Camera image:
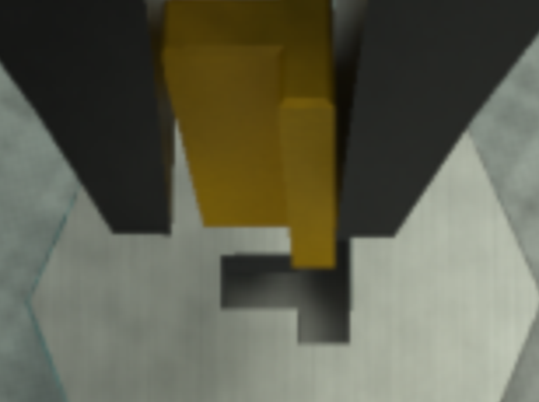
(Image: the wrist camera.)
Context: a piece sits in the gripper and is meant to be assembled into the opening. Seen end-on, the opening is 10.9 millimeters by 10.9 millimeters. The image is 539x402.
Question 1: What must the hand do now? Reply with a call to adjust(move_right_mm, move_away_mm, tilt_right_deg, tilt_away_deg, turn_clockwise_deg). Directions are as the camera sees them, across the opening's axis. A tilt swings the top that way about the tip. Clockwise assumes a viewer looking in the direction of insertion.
adjust(0.5, -0.4, 0, 0, 0)
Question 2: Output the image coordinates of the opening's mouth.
[285, 281]
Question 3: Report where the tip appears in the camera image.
[269, 206]
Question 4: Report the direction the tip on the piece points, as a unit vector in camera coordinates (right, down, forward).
[0.05, 0.13, 0.99]
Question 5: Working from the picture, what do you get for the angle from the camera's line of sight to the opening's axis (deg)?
16
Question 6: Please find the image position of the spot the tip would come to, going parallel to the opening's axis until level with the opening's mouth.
[279, 277]
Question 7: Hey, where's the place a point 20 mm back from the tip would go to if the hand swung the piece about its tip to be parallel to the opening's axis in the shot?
[255, 100]
